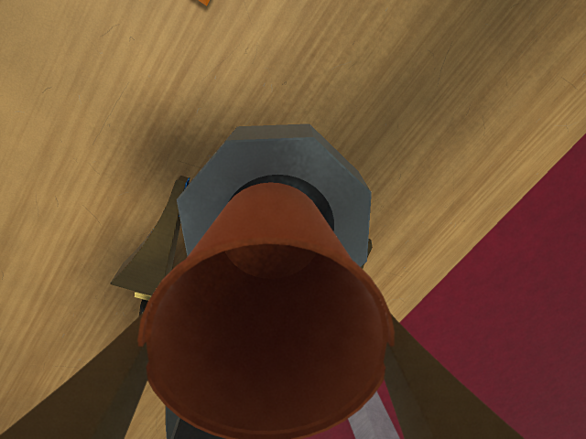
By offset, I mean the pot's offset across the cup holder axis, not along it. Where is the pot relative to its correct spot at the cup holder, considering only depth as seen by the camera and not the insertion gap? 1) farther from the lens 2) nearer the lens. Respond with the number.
1
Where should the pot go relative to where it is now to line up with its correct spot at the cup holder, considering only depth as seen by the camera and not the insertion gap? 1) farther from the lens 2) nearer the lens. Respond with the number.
2
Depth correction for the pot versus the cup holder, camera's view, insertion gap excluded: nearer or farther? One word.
nearer
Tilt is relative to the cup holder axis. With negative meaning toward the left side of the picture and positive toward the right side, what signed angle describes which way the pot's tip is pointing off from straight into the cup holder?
-2°
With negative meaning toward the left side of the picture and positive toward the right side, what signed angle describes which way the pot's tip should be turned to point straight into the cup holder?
+2°
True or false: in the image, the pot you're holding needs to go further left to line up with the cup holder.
False
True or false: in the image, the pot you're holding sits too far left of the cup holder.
True
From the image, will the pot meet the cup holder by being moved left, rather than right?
No
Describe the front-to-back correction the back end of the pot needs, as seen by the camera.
Leaning away from the camera
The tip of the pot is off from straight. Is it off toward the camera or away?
away
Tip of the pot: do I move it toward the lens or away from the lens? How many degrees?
Toward the lens, 4°
